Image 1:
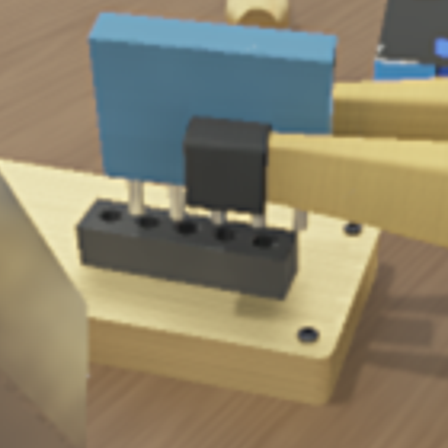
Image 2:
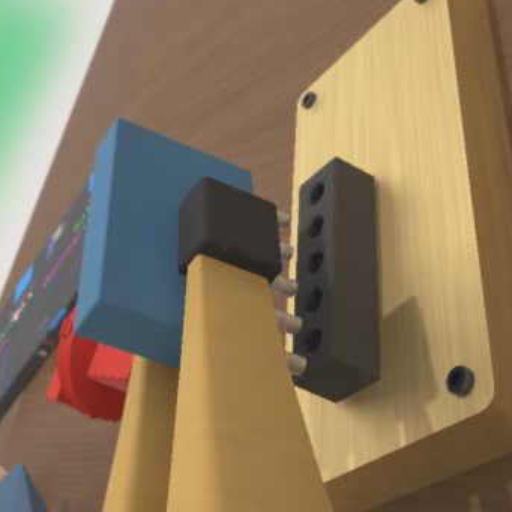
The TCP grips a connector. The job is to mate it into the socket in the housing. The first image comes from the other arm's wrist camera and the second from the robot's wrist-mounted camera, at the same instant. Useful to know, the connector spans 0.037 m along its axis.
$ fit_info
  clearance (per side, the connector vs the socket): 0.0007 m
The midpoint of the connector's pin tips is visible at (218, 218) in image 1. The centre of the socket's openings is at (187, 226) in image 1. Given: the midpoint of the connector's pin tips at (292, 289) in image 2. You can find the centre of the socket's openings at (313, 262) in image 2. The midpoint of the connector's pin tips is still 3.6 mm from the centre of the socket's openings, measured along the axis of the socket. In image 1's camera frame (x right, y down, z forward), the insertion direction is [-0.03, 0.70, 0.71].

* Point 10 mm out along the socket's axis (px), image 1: (184, 181)
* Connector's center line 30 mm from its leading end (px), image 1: (215, 74)
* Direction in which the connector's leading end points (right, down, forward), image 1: [-0.05, 0.65, 0.76]
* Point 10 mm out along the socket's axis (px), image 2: (267, 239)
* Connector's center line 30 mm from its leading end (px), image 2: (136, 230)
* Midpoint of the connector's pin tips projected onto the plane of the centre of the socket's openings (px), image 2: (309, 296)
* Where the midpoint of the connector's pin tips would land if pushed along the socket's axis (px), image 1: (219, 234)

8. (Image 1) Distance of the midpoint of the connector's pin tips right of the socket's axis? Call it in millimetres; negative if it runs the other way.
6.2

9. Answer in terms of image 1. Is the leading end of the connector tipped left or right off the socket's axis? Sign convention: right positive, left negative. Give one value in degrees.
-1

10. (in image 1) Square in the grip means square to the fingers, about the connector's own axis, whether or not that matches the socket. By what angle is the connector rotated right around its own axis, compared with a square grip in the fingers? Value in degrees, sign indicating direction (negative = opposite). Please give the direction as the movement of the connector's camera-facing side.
0

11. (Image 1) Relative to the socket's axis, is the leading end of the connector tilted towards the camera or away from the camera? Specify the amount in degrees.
Away, 4°

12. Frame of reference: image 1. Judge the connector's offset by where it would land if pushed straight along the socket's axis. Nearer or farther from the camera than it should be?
nearer

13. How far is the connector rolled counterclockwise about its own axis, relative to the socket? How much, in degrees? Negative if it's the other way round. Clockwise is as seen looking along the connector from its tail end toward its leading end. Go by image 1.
9
